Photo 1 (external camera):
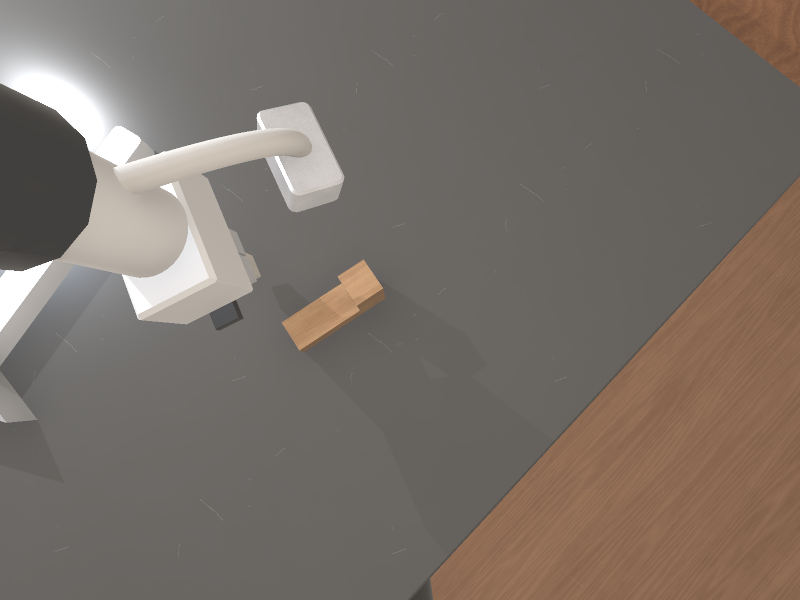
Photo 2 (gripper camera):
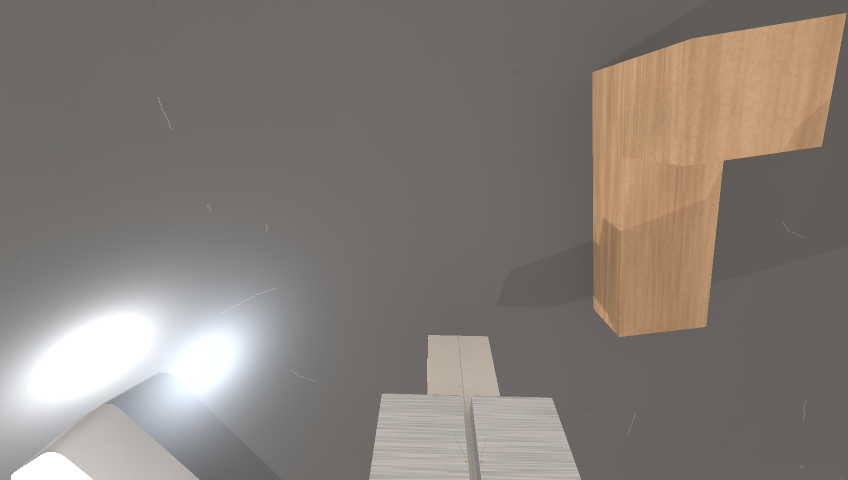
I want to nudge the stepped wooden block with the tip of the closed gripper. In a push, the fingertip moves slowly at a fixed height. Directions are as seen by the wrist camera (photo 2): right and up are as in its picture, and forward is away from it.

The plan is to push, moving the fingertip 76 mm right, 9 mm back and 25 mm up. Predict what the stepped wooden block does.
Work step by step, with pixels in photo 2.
The push goes from (456, 346) to (713, 271).
In photo 2, it goes mostly right.
The center of mass is at (664, 179).
The push's line passes below the center of mass.
Pushing right, below the center of mass, turns it counterclockwise.
Answer: It slides, and turns counterclockwise by about 40° (seen from above).

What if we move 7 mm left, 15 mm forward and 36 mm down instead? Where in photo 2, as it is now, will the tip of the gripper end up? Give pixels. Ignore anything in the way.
(433, 432)

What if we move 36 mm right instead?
(567, 346)
